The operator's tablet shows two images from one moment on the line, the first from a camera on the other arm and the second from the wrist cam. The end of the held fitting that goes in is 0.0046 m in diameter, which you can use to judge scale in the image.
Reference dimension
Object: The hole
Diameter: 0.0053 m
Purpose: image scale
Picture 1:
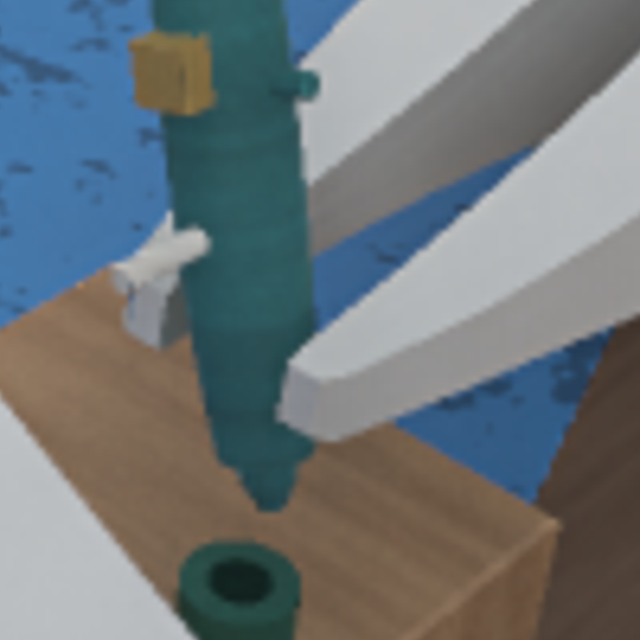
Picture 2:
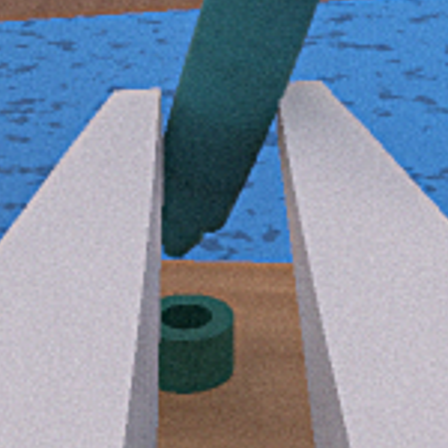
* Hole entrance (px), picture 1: (240, 581)
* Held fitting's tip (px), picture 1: (272, 507)
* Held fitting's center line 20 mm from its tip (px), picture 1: (245, 267)
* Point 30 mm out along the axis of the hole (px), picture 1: (277, 275)
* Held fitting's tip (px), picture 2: (173, 252)
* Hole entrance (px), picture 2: (186, 316)
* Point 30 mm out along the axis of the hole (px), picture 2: (186, 32)
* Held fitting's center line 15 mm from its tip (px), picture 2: (219, 121)
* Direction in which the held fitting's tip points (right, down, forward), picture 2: [-0.33, 0.88, 0.35]
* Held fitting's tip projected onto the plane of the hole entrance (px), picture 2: (173, 322)
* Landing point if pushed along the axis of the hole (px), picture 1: (262, 580)
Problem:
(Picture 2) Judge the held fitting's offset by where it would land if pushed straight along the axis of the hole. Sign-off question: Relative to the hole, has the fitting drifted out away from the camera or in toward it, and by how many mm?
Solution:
In toward the camera, 1.2 mm
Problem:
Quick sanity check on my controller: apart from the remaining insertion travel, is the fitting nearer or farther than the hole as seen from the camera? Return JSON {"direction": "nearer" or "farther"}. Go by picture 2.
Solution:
{"direction": "nearer"}
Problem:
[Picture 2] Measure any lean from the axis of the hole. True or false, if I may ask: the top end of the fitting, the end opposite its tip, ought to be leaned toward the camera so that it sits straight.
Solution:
False
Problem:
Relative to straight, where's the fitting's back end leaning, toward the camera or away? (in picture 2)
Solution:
It's leaning toward the camera.
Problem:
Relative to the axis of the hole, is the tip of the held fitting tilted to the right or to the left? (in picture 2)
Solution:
Left
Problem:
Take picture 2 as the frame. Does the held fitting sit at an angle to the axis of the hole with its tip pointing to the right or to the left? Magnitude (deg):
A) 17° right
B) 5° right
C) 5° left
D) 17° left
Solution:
D
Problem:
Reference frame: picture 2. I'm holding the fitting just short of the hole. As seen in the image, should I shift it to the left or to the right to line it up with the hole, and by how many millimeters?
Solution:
To the right, 1.3 mm
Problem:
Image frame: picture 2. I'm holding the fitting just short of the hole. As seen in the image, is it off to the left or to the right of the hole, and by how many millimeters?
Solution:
To the left, 1.3 mm
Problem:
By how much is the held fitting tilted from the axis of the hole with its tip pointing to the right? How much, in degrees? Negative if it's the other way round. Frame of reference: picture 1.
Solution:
+12
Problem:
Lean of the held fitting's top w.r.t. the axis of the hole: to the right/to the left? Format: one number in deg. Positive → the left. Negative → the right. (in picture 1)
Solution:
+12
